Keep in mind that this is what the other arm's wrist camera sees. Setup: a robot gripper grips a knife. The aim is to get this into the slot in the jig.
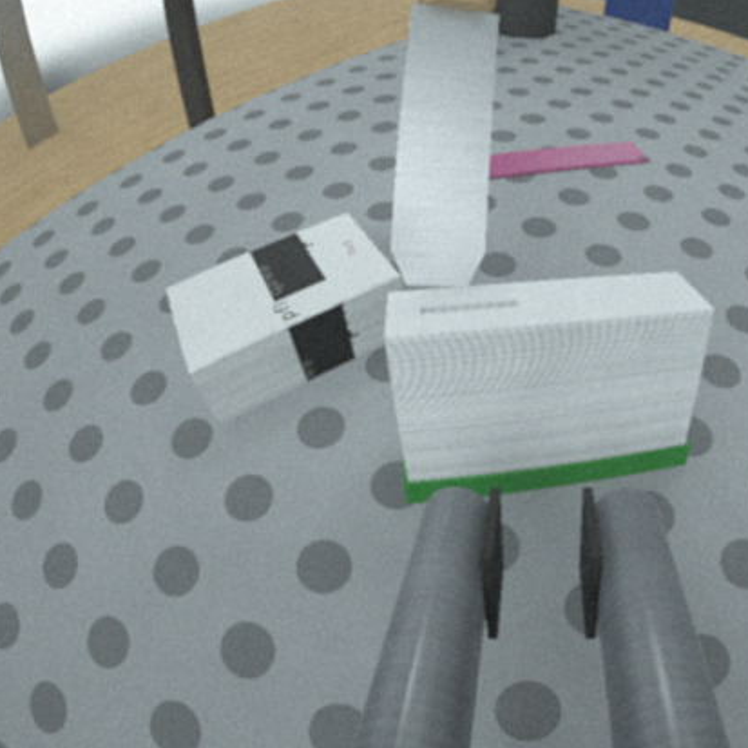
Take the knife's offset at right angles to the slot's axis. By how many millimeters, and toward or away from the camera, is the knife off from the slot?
1.4 mm away from the camera.
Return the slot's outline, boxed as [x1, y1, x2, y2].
[419, 299, 518, 314]
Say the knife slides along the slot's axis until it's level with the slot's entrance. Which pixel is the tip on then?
(438, 305)
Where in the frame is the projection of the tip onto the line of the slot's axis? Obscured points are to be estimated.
(468, 286)
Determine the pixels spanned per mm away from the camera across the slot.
2.0
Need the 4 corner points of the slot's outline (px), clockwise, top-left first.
(419, 307), (516, 299), (518, 306), (419, 314)
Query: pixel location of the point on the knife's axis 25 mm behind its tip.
(441, 178)
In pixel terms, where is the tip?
(436, 285)
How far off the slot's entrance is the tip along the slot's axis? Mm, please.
5.3 mm
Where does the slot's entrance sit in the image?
(469, 306)
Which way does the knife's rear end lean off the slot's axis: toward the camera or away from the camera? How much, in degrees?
23.8° away
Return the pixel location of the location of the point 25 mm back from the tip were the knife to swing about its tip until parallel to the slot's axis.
(430, 180)
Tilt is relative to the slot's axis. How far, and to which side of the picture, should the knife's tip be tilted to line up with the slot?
5.3° to the right
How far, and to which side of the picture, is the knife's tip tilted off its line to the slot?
5.3° to the left
